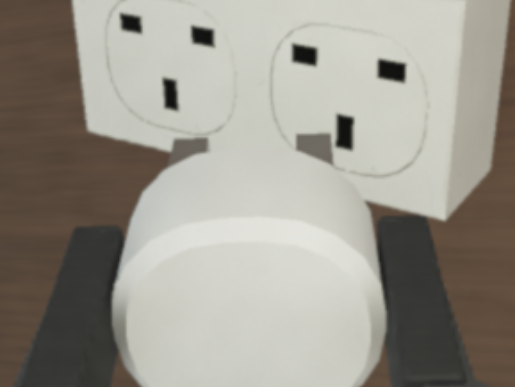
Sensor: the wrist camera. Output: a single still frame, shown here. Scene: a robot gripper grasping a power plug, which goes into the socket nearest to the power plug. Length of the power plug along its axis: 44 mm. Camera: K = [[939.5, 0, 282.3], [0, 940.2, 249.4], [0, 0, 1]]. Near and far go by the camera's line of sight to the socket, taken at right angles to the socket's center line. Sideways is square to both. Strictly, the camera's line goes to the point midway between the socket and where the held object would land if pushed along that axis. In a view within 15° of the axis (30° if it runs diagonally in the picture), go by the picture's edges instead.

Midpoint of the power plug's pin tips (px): (255, 189)
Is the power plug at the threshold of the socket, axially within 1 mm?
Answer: No
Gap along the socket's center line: 51 mm
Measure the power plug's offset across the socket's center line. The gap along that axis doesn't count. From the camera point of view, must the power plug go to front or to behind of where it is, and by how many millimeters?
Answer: To behind, 6 mm
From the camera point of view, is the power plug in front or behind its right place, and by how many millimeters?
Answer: In front, 6 mm
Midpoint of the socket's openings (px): (345, 102)
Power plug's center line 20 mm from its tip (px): (253, 249)
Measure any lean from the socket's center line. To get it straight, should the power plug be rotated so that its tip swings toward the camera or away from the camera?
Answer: Toward the camera
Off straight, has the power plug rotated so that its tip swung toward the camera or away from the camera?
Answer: Away from the camera
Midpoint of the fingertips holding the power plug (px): (251, 255)
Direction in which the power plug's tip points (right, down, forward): [0.00, -0.56, 0.83]
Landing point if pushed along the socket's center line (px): (372, 101)
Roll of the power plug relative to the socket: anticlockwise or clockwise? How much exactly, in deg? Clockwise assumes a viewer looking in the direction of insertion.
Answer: Anticlockwise, 1 degree
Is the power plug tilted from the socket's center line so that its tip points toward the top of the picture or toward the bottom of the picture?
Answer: Up
